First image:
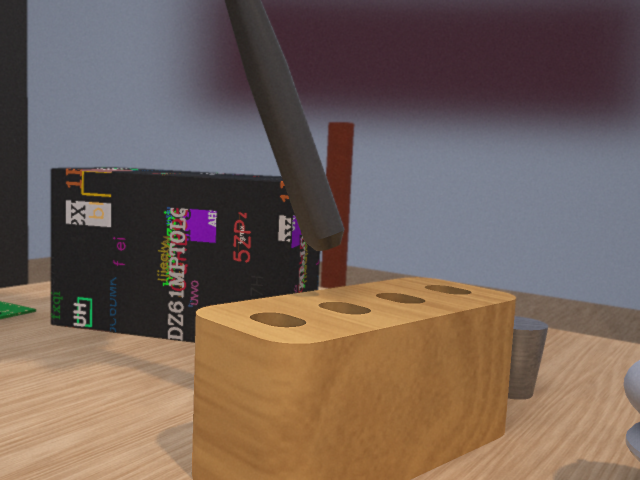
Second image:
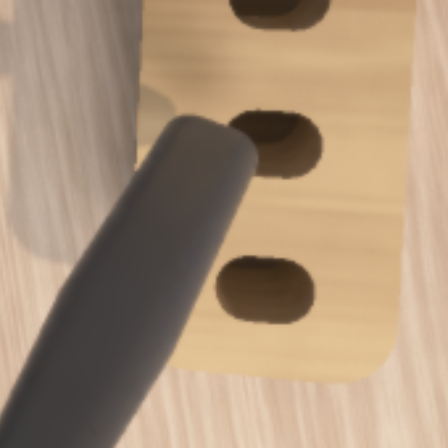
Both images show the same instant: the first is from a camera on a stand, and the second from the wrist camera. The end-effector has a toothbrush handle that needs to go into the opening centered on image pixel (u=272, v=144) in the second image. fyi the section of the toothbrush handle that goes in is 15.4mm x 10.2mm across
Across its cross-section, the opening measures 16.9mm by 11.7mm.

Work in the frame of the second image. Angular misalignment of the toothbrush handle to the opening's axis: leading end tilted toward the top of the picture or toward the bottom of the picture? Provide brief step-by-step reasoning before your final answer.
Leading end at (214, 139)
50 mm back along its center line: (126, 301)
If it were straight, that would be at (239, 209)
The difference has a component of 104.3 px toward the bottom of the picture
At about 8.03 px/mm, that's 104.3 / 8.03 = 13.0 mm
Its back end leans asin(13.0 / 50) = 15° that way, so its leading end points toward the top of the picture
Answer: Up

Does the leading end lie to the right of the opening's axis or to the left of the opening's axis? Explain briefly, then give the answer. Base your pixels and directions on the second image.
Leading end at (214, 139), opening at (272, 144)
Gap along the axis ≈ 16.2 mm
Pushed straight in, it lands at (208, 123)
Its miss has a component of 63.5 px to the left
Scale that way ≈ 5.96 px/mm
Offset = 63.5 / 5.96 = 10.7 mm
Answer: Left

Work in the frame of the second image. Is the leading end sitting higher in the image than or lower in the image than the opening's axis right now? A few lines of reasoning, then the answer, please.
Leading end at (214, 139), opening at (272, 144)
Gap along the axis ≈ 16.2 mm
Pushed straight in, it lands at (208, 123)
Its miss has a component of 18.5 px toward the top of the picture
Scale that way ≈ 5.73 px/mm
Offset = 18.5 / 5.73 = 3.2 mm
Answer: Higher

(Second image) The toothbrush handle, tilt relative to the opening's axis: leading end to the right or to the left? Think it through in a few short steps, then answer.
Leading end at (214, 139)
50 mm back along its center line: (126, 301)
If it were straight, that would be at (239, 209)
The difference has a component of 110.9 px to the left
At about 8.34 px/mm, that's 110.9 / 8.34 = 13.3 mm
Its back end leans asin(13.3 / 50) = 15° that way, so its leading end points to the right
Answer: Right

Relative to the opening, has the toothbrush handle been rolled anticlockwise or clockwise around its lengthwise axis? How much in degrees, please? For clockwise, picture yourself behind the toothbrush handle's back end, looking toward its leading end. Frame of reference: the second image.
Clockwise, 13°

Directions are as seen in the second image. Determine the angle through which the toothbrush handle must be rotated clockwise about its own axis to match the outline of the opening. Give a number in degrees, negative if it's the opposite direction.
-13
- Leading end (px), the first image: (328, 247)
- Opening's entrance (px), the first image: (344, 307)
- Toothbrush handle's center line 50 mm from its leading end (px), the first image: (272, 88)
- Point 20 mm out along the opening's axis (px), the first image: (348, 239)
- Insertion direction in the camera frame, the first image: [-0.05, 0.99, 0.12]
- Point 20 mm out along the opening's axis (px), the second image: (285, 166)
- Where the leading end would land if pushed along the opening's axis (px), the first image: (325, 299)
